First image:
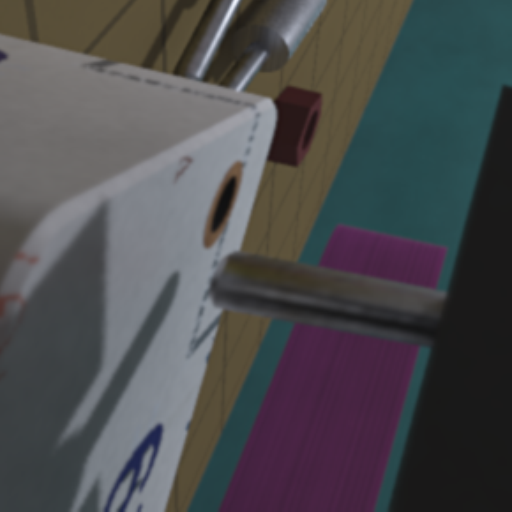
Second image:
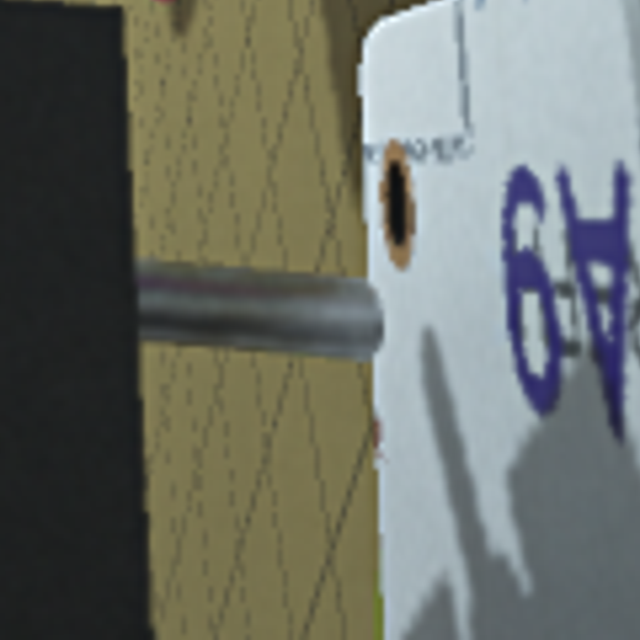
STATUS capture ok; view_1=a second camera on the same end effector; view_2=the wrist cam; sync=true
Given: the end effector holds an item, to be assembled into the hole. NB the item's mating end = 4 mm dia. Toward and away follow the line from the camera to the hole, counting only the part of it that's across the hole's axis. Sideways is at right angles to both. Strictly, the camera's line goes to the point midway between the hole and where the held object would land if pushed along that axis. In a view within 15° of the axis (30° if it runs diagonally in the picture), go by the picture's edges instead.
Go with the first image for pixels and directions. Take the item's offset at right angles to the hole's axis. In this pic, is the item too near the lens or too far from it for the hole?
Too near

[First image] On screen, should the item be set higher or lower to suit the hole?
higher

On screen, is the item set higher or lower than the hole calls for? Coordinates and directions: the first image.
lower
